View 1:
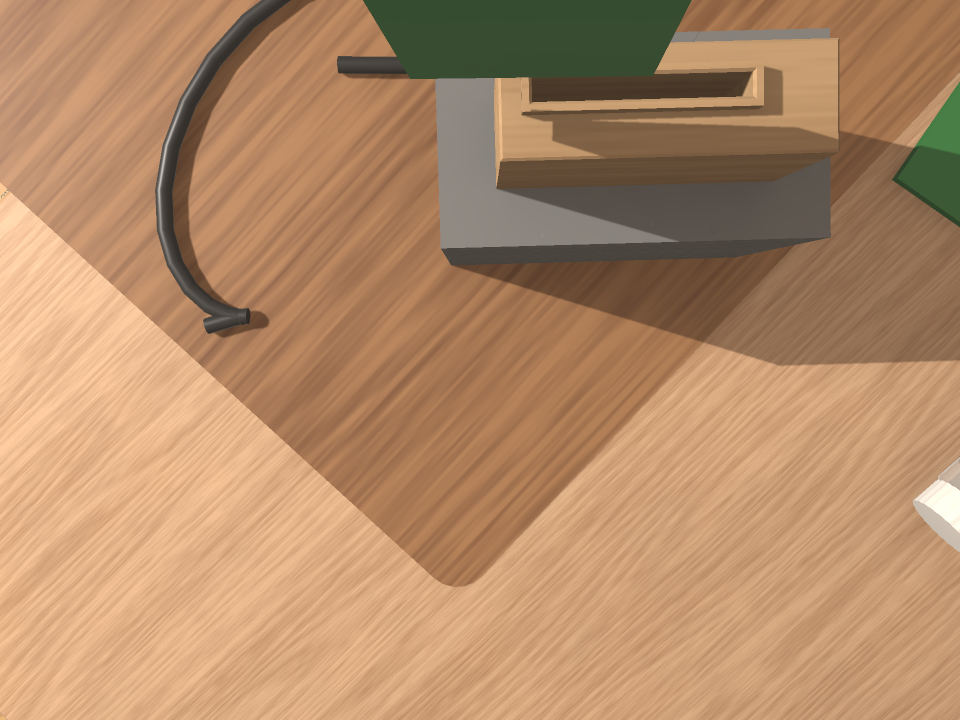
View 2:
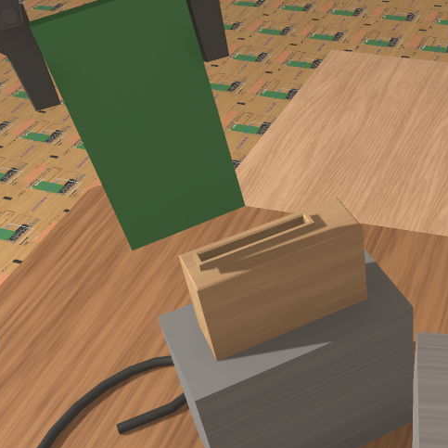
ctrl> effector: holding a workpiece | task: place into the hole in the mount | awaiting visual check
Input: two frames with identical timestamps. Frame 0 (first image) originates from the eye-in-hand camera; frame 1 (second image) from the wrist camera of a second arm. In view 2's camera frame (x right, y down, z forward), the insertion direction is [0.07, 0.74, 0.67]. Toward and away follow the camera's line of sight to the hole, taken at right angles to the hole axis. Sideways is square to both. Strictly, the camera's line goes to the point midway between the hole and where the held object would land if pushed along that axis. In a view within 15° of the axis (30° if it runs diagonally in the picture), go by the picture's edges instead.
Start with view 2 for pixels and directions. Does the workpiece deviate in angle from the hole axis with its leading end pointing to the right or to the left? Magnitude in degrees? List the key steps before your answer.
Leading end at [188, 224]
50 mm back along its center line: [151, 125]
If it were straight, that would be at [160, 121]
The difference has a component of 9.1 px to the left
At about 2.75 px/mm, that's 9.1 / 2.75 = 3.3 mm
Its back end leans asin(3.3 / 50) = 4° that way, so its leading end points to the right
Answer: Right, 4°
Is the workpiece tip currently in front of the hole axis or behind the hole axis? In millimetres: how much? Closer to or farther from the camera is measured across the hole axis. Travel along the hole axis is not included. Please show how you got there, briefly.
View 2: leading end at [188, 224], hole at [254, 237]
View 1: leading end at [530, 65], hole at [643, 86]
Let g be the gap along the axis, d the offset away from view 2's camera, and s the offset to the right in view 2
s ≈ -26.1 mm
In view 2 it looks 10.1 mm out along the axis: 0.77 g + 0.64 d + 0.03 s = 10.1
In view 1 it looks -10.0 mm out along the axis: 0.3 g + 0.86 d + 0.42 s = -10.0
Solving: g = 18.6 mm, d = -5.4 mm
Answer: In front, 5.4 mm
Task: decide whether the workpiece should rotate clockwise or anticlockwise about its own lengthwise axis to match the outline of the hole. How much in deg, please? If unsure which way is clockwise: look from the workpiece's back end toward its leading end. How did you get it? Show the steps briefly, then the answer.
Across its leading end, its midline runs from [131, 247] to [243, 203]
Matched to the hole, that would run from [131, 248] to [242, 202]
So it's rolled about 2° clockwise
Answer: Anticlockwise, 2°
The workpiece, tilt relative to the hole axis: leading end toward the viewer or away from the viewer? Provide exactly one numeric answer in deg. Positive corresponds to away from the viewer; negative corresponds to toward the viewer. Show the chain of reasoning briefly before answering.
If it were straight, the workpiece would be seen about 52° from end-on
It's seen about 51° from end-on
Its back end leans 52 - 51 = 1° toward the viewer, so its leading end points away from the viewer
Answer: 1
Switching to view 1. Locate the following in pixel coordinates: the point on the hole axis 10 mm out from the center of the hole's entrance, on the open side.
[651, 74]
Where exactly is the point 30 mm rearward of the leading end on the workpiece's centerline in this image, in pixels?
[528, 19]
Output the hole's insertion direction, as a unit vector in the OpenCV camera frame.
[-0.01, -0.06, 1.00]
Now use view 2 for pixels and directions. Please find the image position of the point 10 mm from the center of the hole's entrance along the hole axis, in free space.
[250, 219]
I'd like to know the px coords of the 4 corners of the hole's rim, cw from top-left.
[198, 253], [302, 214], [307, 221], [202, 260]
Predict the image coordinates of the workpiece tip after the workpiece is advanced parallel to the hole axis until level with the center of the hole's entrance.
[197, 257]
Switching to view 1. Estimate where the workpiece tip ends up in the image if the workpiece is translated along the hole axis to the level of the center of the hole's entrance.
[525, 88]
